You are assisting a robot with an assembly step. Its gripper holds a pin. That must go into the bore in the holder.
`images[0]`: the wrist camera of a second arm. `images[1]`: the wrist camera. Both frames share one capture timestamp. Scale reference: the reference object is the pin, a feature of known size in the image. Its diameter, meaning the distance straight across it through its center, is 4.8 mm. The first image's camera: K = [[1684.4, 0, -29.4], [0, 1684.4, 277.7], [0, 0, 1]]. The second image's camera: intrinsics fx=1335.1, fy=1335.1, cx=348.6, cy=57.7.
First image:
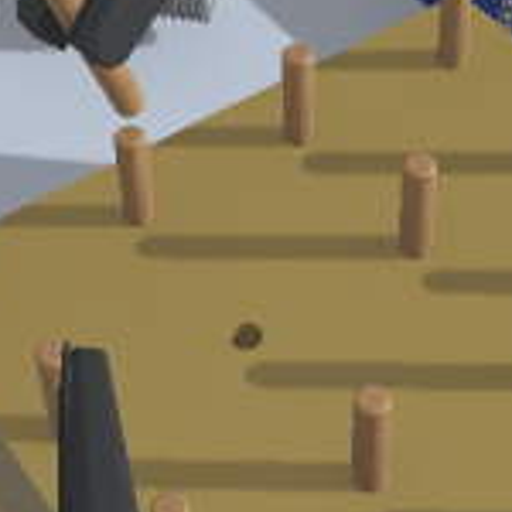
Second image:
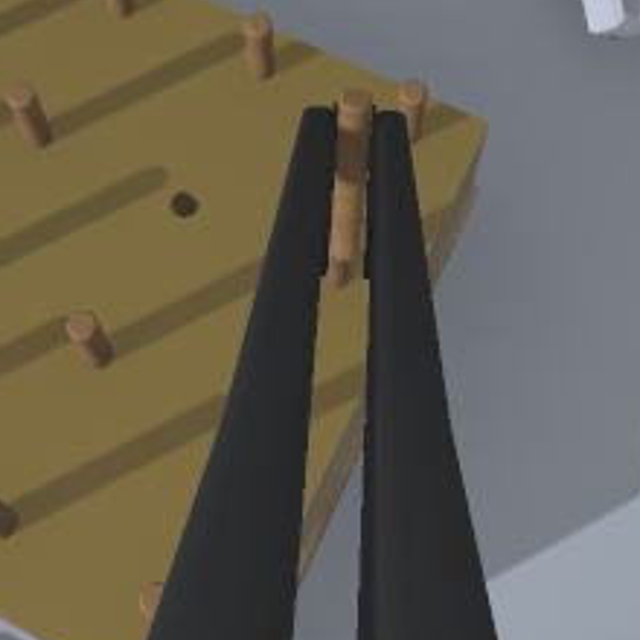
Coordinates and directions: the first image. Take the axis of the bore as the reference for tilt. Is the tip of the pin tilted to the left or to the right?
The tip is tilted to the right.

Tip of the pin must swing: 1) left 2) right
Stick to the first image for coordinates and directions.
1

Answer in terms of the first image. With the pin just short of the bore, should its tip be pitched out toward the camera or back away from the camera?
Out toward the camera

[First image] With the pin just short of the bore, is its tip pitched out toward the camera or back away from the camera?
Back away from the camera

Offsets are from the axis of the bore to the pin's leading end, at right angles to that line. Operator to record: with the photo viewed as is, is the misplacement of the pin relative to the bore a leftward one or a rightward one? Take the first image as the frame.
Leftward

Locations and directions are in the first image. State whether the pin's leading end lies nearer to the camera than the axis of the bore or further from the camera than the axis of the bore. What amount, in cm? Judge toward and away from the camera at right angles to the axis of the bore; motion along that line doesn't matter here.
2.93 cm further

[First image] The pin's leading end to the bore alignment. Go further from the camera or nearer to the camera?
Nearer

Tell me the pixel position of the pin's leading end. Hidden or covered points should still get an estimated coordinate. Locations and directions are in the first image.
[131, 105]

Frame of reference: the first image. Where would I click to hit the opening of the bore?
[245, 336]

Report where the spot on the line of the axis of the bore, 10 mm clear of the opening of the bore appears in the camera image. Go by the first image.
[242, 291]

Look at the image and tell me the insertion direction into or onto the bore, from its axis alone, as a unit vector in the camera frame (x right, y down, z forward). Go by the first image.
[0.16, 0.66, 0.73]

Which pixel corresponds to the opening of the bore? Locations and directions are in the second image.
[184, 204]

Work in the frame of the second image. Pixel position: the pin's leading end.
[345, 250]

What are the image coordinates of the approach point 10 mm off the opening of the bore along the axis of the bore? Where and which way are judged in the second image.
[179, 182]

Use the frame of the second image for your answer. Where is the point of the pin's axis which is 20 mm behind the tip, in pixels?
[351, 164]

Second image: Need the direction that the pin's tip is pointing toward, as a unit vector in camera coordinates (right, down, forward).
[-0.05, 0.74, 0.67]

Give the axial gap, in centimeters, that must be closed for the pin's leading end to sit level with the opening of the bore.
2.07 cm

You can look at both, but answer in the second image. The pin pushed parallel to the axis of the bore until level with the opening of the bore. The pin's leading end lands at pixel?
[343, 290]

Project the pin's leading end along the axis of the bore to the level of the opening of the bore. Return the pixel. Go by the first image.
[143, 201]
